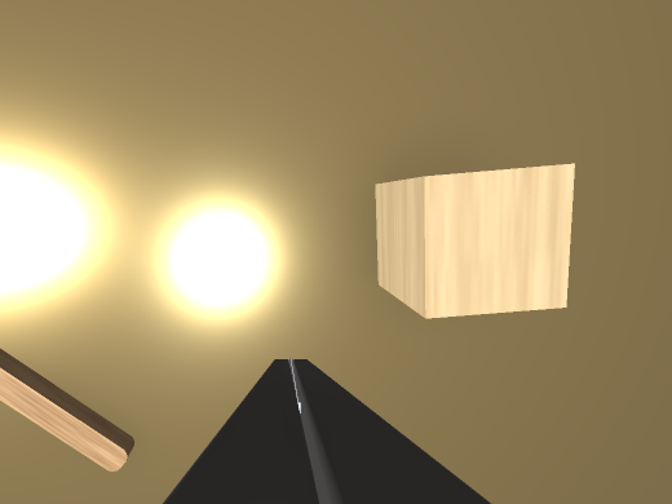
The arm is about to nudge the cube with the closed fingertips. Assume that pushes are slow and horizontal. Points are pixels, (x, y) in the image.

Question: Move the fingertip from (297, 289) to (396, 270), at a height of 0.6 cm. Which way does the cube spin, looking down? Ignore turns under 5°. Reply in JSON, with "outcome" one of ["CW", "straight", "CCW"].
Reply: {"outcome": "CCW"}
